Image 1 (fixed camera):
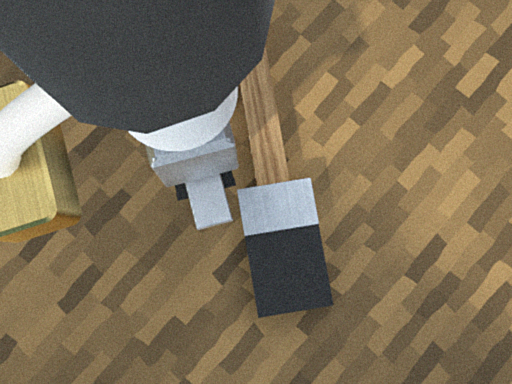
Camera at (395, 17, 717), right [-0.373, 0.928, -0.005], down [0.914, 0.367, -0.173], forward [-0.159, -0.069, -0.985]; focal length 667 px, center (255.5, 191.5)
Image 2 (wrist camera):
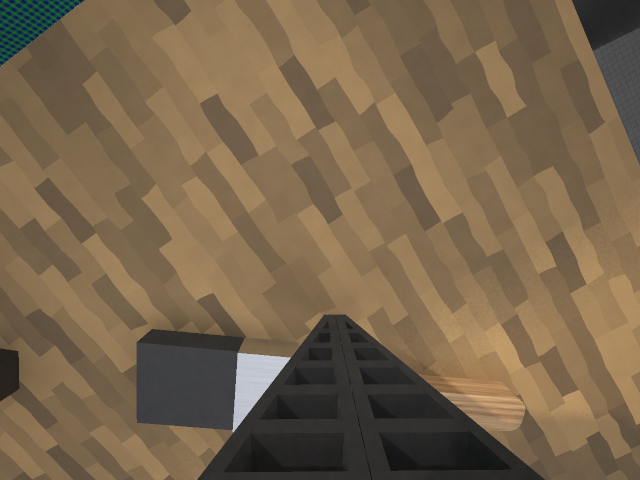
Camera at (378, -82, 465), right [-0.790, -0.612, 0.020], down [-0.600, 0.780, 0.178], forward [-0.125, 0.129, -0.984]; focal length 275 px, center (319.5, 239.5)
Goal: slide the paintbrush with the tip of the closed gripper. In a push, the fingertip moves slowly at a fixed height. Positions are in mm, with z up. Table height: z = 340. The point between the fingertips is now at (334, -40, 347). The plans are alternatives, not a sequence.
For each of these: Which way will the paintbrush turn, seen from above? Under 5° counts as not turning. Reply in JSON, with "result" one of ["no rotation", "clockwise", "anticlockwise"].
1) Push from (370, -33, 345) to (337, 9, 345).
{"result": "anticlockwise"}
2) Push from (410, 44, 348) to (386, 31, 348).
{"result": "no rotation"}
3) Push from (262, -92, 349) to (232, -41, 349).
{"result": "clockwise"}
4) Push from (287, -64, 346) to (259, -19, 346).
{"result": "clockwise"}
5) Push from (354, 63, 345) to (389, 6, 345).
{"result": "clockwise"}
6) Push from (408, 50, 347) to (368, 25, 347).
{"result": "no rotation"}
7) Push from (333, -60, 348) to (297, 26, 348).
{"result": "clockwise"}
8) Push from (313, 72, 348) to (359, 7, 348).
{"result": "clockwise"}
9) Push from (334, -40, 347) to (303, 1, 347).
{"result": "clockwise"}
